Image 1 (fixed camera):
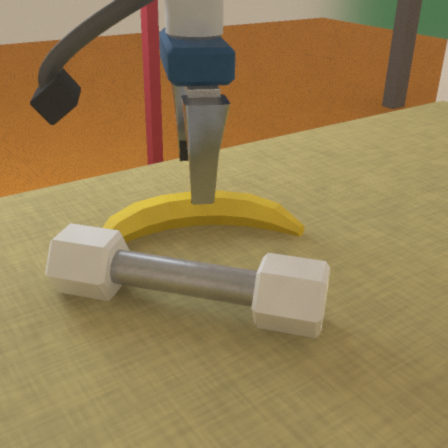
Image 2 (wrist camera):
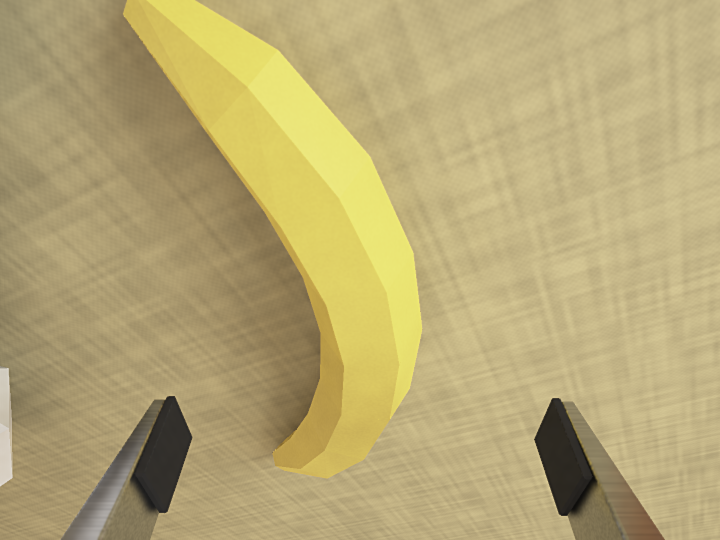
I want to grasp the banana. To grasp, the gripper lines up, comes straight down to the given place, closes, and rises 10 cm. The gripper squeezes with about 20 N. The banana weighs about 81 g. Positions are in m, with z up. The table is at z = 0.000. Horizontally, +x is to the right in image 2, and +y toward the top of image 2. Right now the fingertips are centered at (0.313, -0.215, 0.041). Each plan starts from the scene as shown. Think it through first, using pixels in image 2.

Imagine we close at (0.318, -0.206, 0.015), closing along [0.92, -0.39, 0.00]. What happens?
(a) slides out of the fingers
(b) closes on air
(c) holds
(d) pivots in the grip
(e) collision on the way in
Open fingertips: (225, 269) and (512, 359)
Their height above the table: 0.015 m
Way in: clear.
The fingers overlap it by 0.011 m from their tips.
They meet a corner or a slope.
That's too steep for friction to hold.
Answer: a

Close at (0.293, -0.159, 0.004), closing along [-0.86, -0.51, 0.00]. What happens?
Open fingertips: (147, 223) and (452, 35)
Their height above the table: 0.004 m
Way in: clear.
The fingers overlap it by 0.021 m from their tips.
Width at the pads: 0.028 m
Once gripped, the pads press on it about 5° from head-on.
Weight: about 81 g
Center of mass: (337, 329), 0.057 m horizontally from the middle of where it's gripped
The pads can hold that.
Answer: It's held firmly, and lifts cleanly.
